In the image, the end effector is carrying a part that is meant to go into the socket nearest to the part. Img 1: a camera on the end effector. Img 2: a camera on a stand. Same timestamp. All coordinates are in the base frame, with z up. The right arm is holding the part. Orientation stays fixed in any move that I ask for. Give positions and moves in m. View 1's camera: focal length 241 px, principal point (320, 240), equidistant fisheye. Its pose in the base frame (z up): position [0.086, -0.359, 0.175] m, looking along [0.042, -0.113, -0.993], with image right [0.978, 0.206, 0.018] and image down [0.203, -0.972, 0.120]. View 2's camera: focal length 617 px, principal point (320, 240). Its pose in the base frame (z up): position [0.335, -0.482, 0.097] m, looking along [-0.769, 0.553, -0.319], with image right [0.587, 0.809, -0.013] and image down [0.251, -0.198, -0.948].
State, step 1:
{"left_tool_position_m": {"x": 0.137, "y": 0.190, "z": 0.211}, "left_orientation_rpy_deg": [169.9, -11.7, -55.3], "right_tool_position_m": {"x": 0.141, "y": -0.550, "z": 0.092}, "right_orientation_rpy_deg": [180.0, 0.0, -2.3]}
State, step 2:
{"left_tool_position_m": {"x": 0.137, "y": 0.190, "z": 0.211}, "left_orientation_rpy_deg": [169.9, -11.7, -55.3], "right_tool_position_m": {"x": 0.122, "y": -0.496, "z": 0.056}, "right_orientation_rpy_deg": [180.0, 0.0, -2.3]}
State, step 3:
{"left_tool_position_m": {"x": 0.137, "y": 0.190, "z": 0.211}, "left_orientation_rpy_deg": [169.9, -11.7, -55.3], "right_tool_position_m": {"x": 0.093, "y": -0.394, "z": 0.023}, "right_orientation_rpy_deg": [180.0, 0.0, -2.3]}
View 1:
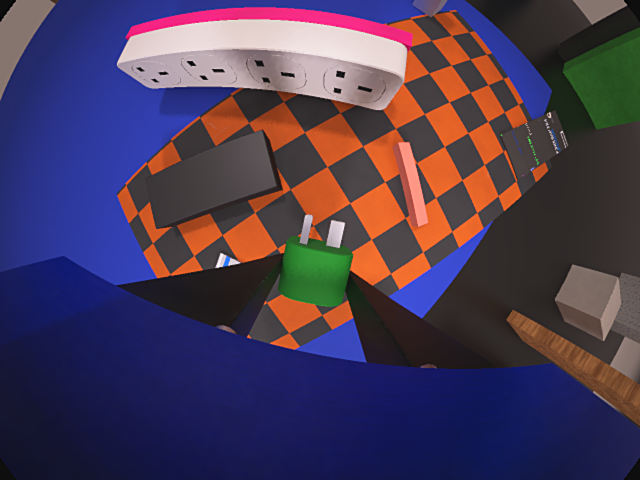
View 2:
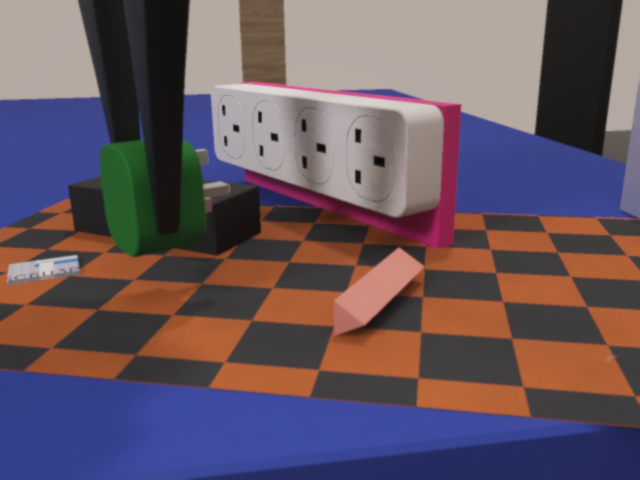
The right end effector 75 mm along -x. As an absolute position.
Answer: {"x": 0.018, "y": -0.394, "z": 0.023}
